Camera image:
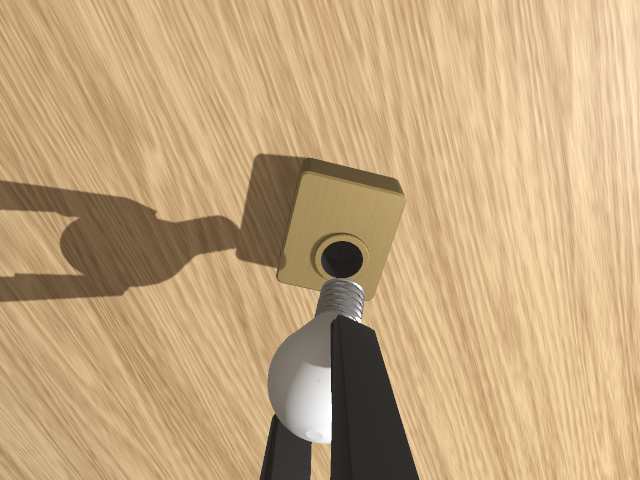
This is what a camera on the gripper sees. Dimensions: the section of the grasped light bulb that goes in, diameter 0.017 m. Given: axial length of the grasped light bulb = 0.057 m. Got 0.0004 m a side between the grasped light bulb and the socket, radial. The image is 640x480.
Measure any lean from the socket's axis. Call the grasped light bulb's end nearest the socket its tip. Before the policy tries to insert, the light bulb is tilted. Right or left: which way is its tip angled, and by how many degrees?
Right, 11 degrees

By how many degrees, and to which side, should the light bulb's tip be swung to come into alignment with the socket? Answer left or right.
11 degrees, left

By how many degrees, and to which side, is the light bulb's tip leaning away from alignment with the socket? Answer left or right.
11 degrees, right

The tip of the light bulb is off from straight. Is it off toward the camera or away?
toward
